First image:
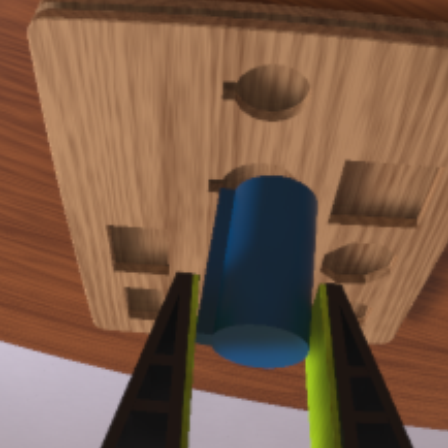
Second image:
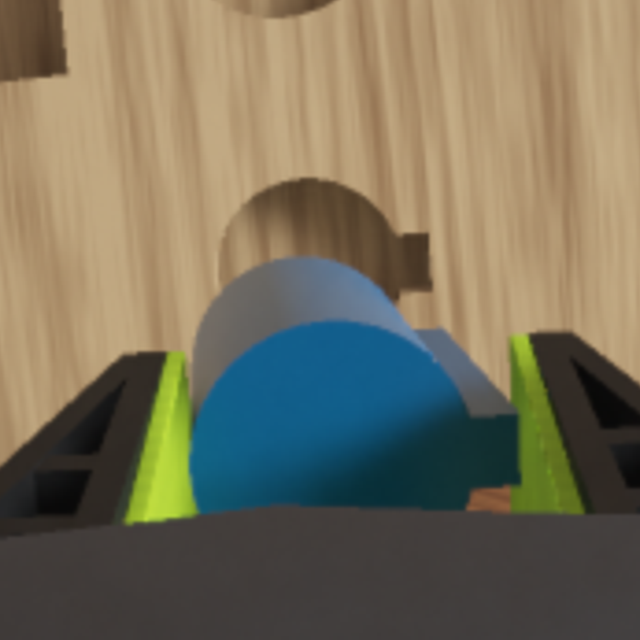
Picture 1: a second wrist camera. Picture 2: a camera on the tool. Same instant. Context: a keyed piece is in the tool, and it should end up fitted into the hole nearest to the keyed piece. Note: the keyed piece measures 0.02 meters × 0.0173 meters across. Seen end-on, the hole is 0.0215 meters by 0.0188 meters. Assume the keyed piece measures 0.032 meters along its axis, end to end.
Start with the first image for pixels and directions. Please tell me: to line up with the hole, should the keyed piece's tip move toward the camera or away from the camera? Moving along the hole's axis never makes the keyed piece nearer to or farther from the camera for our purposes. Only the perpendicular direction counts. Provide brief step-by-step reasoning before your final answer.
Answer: Leading end at [275, 203], hole at [272, 94]
Gap along the axis ≈ 35.5 mm
Pushed straight in, it lands at [274, 86]
Its miss has a component of 7.9 px toward the camera
Scale that way ≈ 3.09 px/mm
Offset = 7.9 / 3.09 = 2.6 mm
So: away
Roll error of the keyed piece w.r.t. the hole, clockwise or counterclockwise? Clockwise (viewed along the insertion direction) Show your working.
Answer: Across its leading end, its midline runs from [226, 195] to [323, 210]
Matched to the hole, that would run from [226, 196] to [324, 209]
So it's rolled about 2° clockwise
So: clockwise
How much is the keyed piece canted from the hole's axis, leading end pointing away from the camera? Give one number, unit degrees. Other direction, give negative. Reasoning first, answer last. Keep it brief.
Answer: If it were straight, the keyed piece would be seen about 52° from end-on
It's seen about 52° from end-on
Its back end leans 52 - 52 = 0°
So: 0
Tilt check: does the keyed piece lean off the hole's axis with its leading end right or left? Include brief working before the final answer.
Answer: Leading end at [275, 203]
30 mm back along its center line: [260, 336]
If it were straight, that would be at [275, 337]
The difference has a component of 14.8 px left
At about 5.71 px/mm, that's 14.8 / 5.71 = 2.6 mm
Its back end leans asin(2.6 / 30) = 5° that way, so its leading end points right
So: right
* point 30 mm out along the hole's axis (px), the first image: [273, 190]
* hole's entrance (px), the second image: [308, 272]
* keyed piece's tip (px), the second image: [300, 365]
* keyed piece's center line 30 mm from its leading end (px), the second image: [330, 454]
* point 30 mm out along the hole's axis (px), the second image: [301, 321]
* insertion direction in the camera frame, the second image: [0.04, -0.19, 0.98]
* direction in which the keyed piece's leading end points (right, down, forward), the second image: [-0.05, -0.18, 0.98]
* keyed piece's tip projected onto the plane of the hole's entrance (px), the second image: [310, 297]
